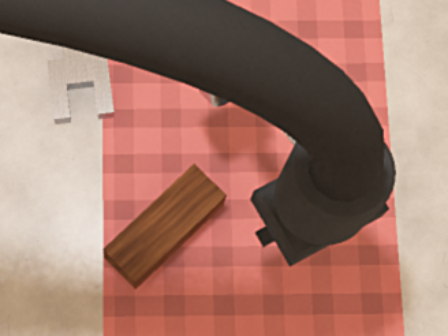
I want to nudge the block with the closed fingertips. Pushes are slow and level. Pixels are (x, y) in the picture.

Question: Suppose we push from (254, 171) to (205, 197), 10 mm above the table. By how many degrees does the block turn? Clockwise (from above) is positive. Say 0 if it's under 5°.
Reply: 0
